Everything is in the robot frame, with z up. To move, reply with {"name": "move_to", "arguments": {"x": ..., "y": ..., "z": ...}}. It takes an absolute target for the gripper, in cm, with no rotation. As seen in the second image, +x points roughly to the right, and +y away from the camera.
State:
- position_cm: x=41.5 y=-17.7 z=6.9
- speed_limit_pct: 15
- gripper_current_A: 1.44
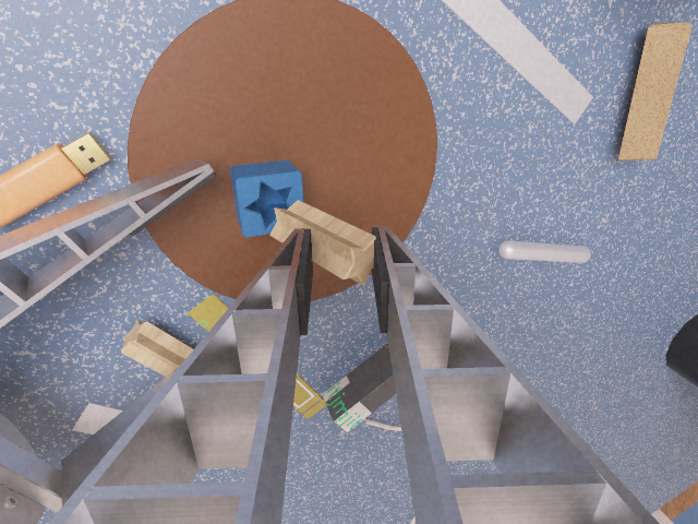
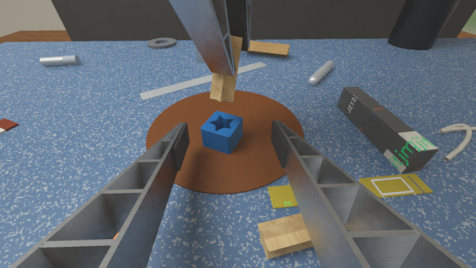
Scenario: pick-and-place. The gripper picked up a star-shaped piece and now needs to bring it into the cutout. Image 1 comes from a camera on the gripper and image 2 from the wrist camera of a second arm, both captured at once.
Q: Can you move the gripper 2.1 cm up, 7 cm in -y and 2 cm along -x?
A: {"name": "move_to", "arguments": {"x": 39.5, "y": -24.7, "z": 9.0}}
